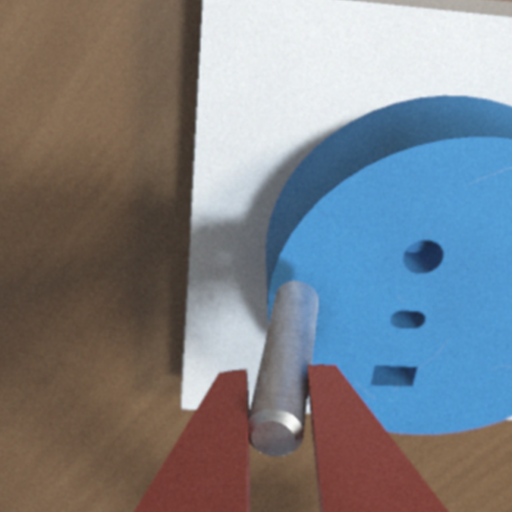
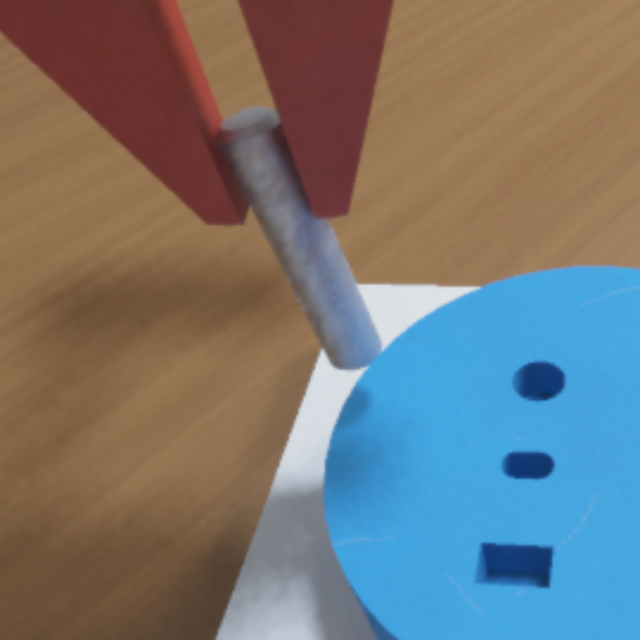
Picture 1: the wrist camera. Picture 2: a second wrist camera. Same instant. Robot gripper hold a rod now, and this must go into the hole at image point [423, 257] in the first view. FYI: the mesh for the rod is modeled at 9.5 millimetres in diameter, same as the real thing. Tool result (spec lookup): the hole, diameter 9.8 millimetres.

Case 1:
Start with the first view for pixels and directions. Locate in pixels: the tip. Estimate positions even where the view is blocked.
[297, 297]
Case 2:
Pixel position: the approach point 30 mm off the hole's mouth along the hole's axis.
[459, 347]
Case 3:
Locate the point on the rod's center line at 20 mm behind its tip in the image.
[287, 352]
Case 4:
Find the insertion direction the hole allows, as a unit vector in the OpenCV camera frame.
[-0.06, -0.46, 0.89]
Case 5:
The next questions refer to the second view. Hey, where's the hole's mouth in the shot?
[538, 381]
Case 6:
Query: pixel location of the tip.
[358, 357]
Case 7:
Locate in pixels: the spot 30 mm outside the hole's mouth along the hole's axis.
[527, 250]
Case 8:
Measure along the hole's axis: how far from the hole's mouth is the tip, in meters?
0.0105 m
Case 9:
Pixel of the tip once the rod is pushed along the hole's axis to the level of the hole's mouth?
[371, 397]
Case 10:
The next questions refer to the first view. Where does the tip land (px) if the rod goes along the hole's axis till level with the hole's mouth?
[294, 268]
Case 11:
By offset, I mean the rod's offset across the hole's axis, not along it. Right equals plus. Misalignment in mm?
-30.0 mm
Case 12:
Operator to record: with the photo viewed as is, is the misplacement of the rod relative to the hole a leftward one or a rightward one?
Leftward
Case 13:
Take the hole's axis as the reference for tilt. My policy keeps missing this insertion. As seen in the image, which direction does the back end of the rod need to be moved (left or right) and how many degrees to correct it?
Right, 6.8 degrees
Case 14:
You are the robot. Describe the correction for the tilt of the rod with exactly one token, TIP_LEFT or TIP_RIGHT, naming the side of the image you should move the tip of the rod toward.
TIP_LEFT
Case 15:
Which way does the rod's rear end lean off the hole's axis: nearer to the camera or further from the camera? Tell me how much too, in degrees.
9.4° nearer
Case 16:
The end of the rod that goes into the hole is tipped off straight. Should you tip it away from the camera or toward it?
toward
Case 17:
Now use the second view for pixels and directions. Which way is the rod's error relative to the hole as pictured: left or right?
Left
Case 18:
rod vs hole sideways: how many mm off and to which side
30.2 mm, left
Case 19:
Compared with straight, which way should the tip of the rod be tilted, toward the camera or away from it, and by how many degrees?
Away from the camera, 9.1°
